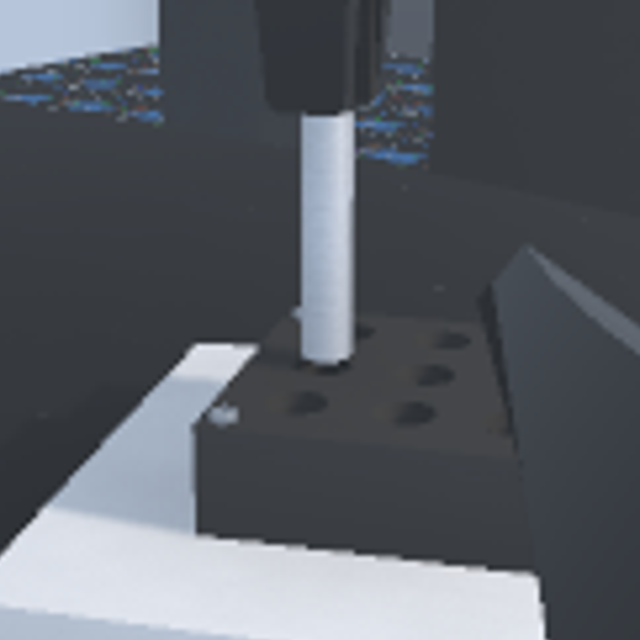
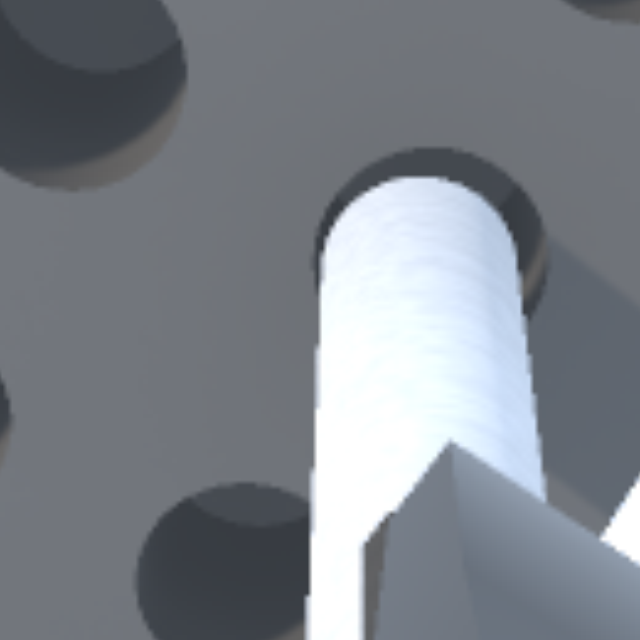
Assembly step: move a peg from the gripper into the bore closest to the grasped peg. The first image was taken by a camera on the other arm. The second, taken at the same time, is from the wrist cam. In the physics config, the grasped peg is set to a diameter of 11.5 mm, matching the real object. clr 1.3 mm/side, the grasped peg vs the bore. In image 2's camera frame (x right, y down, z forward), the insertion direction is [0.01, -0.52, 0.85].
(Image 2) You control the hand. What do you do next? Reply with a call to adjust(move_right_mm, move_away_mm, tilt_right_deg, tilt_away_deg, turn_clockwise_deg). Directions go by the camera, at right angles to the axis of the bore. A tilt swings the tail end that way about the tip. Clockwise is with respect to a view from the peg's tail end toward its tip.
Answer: adjust(0.7, 0.6, 0, 0, 0)
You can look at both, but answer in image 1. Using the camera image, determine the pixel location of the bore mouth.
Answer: (322, 365)
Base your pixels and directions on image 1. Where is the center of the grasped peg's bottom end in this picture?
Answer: (326, 353)
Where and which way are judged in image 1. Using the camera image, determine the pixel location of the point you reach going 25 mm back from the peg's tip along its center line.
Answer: (327, 250)
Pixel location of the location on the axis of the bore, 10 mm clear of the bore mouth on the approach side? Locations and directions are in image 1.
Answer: (322, 324)
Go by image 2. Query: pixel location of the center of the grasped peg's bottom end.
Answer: (419, 272)
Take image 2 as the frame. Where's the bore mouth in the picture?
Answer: (430, 262)
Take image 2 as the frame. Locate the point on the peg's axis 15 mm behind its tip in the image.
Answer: (423, 366)
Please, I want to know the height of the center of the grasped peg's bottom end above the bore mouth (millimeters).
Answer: 3.1
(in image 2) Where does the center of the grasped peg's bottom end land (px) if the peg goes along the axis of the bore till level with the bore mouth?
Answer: (418, 254)
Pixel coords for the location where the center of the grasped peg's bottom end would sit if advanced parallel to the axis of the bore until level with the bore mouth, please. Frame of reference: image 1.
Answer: (326, 365)
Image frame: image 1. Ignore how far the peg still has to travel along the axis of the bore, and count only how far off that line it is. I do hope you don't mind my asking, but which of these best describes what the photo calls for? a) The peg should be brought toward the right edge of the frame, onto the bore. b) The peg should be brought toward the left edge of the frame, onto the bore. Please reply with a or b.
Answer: b
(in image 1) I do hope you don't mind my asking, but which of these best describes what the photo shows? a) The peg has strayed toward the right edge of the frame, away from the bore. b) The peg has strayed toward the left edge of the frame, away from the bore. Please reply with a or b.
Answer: a
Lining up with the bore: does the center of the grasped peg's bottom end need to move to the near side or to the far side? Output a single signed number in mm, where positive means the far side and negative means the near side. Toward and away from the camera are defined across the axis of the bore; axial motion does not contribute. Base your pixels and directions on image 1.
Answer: 0.3
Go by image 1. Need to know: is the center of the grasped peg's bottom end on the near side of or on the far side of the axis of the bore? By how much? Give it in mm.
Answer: 0.3 mm to the near side
